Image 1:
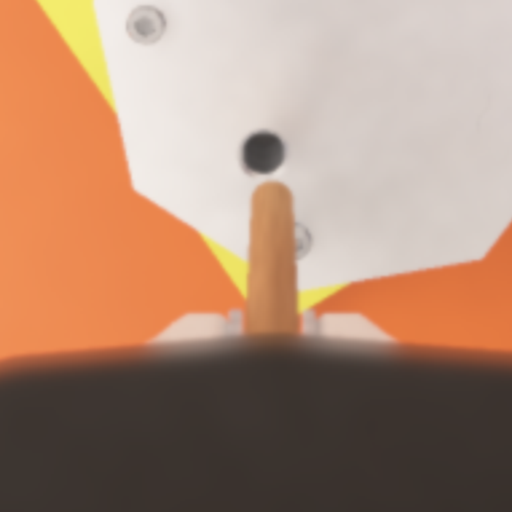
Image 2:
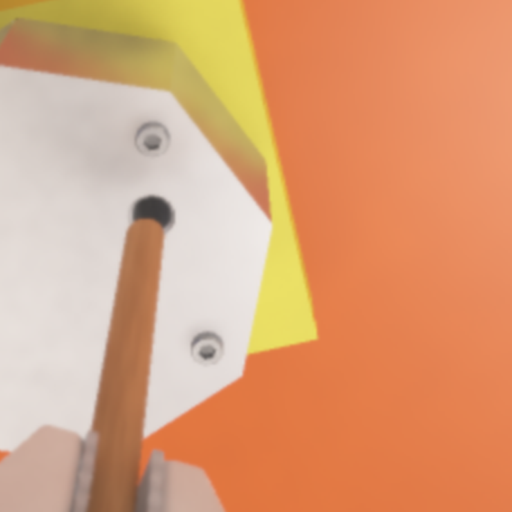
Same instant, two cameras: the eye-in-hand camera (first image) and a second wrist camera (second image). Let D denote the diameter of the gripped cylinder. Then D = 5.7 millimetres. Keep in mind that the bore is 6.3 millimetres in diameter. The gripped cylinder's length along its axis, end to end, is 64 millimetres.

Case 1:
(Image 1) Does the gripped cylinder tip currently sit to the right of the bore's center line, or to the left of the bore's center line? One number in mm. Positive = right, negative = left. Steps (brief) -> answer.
Tip at [272, 199], bore at [263, 154]
Gap along the axis ≈ 11.3 mm
Pushed straight in, it lands at [272, 173]
Its miss has a component of 8.5 px right
Scale that way ≈ 7.02 px/mm
Offset = 8.5 / 7.02 = 1.2 mm
So: 1.2

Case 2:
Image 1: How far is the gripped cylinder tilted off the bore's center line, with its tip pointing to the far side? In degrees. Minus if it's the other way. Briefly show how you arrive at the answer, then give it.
If it were straight, the gripped cylinder would be seen about 19° from end-on
It's seen about 19° from end-on
Its rear end leans 19 - 19 = 0°
So: 0

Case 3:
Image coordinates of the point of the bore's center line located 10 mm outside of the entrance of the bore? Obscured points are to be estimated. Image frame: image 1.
[263, 176]

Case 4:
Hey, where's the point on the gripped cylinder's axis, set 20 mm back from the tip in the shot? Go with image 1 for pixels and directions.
[272, 254]

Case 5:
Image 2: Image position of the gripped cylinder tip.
[145, 234]

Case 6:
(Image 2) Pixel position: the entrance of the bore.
[151, 216]

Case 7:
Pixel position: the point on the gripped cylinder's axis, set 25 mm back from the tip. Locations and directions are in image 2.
[130, 336]

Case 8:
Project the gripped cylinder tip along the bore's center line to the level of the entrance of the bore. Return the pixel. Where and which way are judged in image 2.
[150, 198]

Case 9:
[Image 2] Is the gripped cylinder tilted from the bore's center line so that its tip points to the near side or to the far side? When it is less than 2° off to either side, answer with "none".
none
